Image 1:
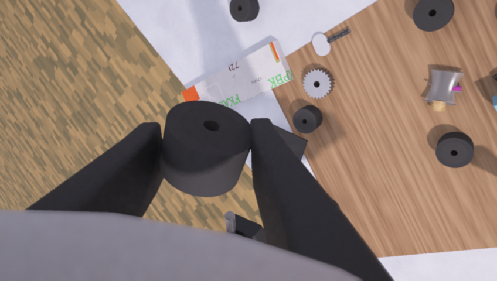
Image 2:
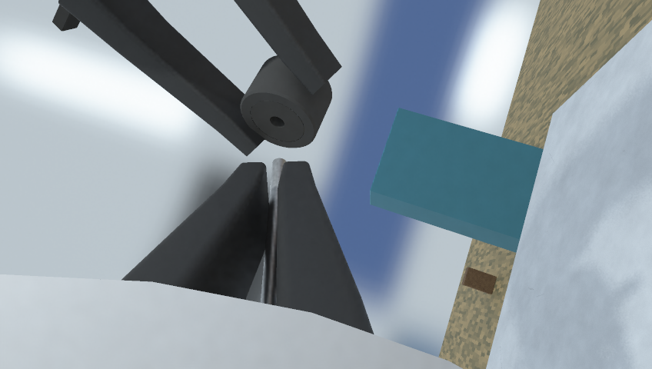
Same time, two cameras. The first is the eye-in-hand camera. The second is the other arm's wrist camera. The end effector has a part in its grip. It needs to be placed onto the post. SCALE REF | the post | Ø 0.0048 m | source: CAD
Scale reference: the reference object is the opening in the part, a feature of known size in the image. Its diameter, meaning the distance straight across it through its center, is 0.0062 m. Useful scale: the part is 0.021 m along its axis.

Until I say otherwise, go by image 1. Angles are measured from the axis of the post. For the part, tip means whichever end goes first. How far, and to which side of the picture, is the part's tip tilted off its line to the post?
20° to the left

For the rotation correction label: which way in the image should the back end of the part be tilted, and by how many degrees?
Left, 20°

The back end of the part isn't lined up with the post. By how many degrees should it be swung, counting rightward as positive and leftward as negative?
-20°

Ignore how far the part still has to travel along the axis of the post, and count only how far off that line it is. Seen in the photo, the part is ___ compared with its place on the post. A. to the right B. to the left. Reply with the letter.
B

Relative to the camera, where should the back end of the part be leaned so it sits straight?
Toward the camera

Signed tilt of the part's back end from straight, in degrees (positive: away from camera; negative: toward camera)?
+7°

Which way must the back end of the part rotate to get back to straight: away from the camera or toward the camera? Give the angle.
Toward the camera, 7°

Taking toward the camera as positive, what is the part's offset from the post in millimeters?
-5.9 mm

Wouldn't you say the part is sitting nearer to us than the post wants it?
No

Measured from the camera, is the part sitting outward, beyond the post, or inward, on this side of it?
Outward
